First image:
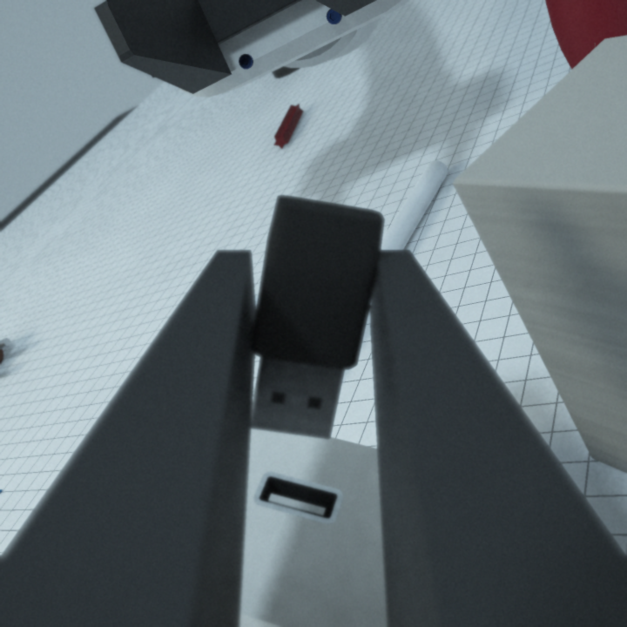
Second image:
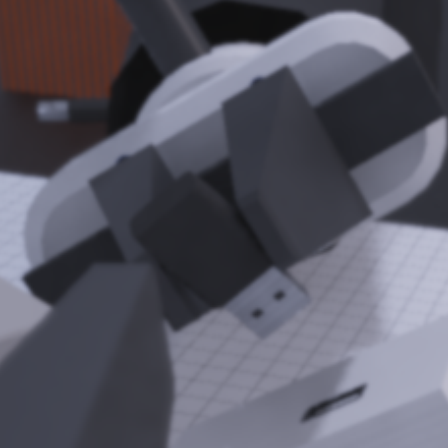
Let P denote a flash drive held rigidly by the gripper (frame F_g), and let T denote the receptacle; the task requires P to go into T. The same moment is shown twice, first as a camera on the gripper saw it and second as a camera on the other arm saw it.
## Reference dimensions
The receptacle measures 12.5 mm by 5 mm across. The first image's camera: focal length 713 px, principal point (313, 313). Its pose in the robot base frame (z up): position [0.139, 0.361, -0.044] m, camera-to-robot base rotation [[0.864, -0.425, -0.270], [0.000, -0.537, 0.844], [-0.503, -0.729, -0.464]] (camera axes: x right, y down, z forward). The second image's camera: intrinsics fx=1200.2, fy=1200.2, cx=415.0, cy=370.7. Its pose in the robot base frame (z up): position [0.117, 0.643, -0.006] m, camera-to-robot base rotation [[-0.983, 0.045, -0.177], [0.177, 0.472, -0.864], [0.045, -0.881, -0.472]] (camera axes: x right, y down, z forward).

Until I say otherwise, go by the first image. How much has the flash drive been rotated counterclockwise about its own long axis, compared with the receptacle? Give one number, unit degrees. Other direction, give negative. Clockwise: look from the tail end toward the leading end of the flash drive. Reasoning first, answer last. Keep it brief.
Across its leading end, its midline runs from (249, 421) to (329, 432)
Matched to the receptacle, that would run from (252, 416) to (328, 438)
So it's rolled about 17° counterclockwise
=> 17
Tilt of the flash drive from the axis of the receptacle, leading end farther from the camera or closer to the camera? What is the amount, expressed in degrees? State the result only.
22° closer
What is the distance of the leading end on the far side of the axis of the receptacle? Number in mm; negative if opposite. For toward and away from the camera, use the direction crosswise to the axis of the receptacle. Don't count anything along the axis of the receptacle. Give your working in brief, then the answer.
The first image: leading end at (290, 427), receptacle at (298, 497)
The second image: leading end at (285, 315), receptacle at (333, 403)
Let g be the gap along the axis, d the offset away from the first image's camera, and s the offset to the right in the first image
s ≈ -1.0 mm
In the first image it looks 10.1 mm out along the axis: 0.54 g + 0.84 d + 0.01 s = 10.1
In the second image it looks 18.7 mm out along the axis: 0.95 g - 0.32 d + 0.04 s = 18.7
Solving: g = 19.5 mm, d = -0.5 mm
=> -0.5
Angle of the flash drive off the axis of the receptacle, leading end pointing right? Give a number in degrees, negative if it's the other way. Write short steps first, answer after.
Leading end at (290, 427)
30 mm back along its center line: (326, 232)
If it were straight, that would be at (284, 270)
The difference has a component of 44.6 px right
At about 7.88 px/mm, that's 44.6 / 7.88 = 5.7 mm
Its tail end leans asin(5.7 / 30) = 11° that way, so its leading end points left
=> -11
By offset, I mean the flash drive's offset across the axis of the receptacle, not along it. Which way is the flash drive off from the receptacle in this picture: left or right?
left
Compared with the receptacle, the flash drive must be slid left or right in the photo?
Right
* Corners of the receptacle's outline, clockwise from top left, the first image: (268, 475), (338, 494), (330, 519), (258, 500)
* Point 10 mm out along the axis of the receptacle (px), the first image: (297, 461)
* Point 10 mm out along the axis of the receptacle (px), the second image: (307, 360)
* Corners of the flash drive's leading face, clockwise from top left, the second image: (258, 327), (307, 288), (312, 302), (263, 341)
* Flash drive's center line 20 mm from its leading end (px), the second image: (214, 251)
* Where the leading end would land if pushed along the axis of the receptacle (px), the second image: (338, 399)
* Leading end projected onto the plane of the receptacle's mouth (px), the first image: (292, 500)
